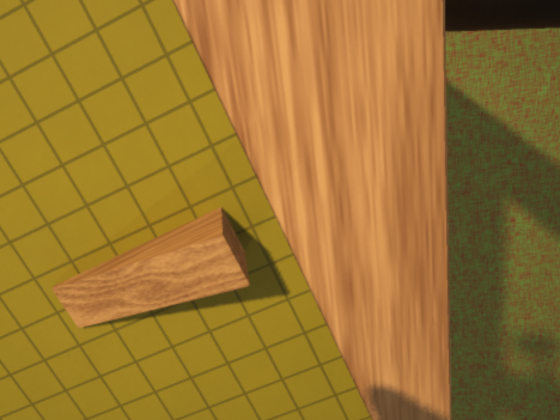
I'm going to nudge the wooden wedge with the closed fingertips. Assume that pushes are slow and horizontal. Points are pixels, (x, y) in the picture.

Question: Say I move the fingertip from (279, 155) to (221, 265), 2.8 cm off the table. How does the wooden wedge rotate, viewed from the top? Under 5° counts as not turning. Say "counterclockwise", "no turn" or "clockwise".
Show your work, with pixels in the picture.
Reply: In the picture, it goes mostly down.
The center of mass is at (168, 268). Projected to the push's height, it's at (165, 285).
The push's line passes right of the center of mass.
Pushing down, right of the center of mass, turns it clockwise.
Answer: clockwise
